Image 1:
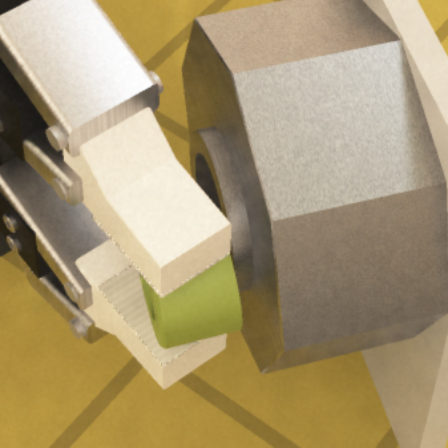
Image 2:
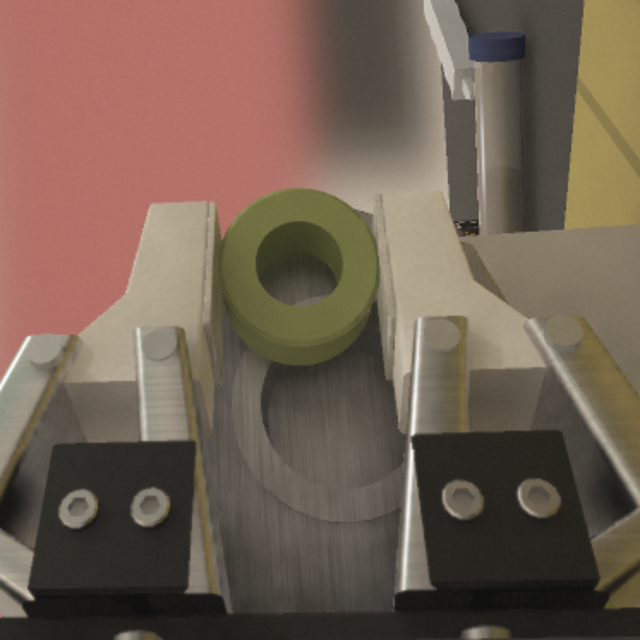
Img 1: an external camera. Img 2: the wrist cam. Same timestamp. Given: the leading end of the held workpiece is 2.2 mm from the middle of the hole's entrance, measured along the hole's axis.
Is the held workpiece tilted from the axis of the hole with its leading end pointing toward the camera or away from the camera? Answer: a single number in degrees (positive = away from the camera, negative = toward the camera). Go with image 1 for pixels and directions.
-2

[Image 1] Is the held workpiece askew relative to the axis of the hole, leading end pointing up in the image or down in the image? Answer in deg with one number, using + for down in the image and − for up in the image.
-1

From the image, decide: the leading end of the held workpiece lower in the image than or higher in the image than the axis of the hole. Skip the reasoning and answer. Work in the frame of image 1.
Lower

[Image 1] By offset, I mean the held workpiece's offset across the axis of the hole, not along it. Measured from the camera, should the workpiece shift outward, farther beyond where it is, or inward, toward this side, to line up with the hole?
Outward
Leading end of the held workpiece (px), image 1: (225,268)
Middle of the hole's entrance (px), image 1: (211,211)
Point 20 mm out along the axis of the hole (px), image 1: (115,232)
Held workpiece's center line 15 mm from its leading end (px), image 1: (149,287)
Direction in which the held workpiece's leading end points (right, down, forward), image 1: [0.96, -0.22, 0.15]
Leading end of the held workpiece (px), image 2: (297,290)
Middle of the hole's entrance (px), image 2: (340,402)
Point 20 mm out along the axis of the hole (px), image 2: (343,381)
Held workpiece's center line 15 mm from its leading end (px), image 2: (299,264)
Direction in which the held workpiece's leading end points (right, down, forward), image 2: [0.04, 0.42, 0.91]
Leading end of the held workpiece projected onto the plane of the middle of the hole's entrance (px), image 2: (298,293)
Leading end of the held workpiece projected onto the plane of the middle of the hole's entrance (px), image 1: (235,266)

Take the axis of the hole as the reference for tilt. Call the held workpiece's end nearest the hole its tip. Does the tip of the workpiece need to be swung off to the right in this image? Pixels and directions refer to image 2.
Yes.
